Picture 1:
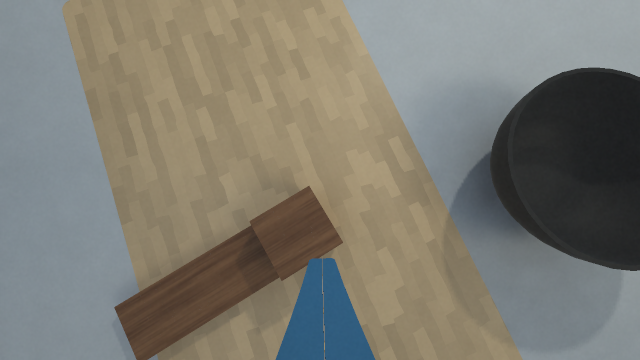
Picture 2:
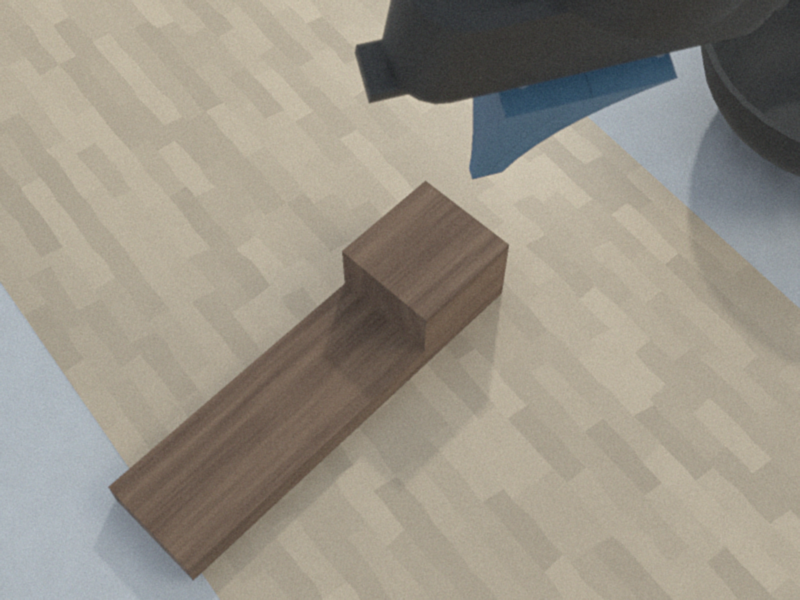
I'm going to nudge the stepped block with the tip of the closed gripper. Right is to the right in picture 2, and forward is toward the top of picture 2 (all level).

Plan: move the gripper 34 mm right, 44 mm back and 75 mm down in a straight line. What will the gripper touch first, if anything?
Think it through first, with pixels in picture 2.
Path of the gripper's tip: (484, 171) to (566, 388)
Height above the table: 89 mm to 14 mm
Nothing is in the way.
Answer: Nothing
